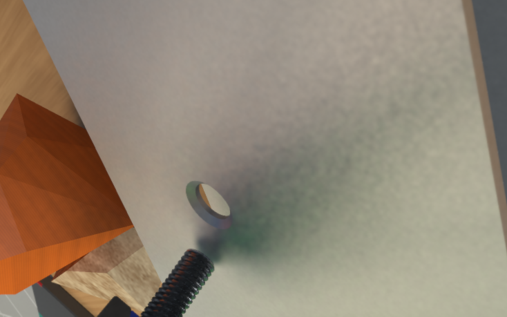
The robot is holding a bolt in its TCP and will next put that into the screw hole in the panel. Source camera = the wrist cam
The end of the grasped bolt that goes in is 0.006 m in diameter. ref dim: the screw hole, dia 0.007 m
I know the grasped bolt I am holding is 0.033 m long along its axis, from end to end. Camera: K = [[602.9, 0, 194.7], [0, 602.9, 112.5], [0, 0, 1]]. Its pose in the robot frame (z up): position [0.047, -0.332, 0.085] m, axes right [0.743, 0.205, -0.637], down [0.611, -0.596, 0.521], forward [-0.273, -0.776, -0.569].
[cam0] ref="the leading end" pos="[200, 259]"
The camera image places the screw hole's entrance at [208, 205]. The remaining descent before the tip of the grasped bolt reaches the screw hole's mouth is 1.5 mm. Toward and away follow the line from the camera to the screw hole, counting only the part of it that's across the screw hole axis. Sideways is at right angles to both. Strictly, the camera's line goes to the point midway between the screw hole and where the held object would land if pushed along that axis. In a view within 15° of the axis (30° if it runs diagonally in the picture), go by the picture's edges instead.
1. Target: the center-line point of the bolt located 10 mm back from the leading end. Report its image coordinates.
[167, 307]

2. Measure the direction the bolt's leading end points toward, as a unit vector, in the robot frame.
[-0.13, 0.08, -0.99]

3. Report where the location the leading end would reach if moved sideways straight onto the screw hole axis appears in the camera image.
[202, 211]

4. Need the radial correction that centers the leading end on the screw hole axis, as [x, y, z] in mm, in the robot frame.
[-3.3, 13.0, 0.0]

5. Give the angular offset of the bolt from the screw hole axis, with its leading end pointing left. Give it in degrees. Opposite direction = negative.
8

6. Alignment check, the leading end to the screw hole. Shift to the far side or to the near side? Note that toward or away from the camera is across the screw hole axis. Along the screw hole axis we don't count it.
Near side

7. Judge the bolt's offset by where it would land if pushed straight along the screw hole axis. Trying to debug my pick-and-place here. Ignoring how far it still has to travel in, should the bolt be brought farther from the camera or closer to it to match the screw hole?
Closer

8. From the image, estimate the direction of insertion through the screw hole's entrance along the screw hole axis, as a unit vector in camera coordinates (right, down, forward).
[0.64, -0.52, 0.57]

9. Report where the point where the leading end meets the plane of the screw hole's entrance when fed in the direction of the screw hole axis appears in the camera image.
[206, 253]

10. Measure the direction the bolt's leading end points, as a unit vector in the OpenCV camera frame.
[0.55, -0.65, 0.53]

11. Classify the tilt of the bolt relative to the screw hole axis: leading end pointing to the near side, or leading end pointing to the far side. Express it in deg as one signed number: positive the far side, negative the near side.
-4

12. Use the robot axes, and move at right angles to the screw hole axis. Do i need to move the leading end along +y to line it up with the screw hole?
Yes
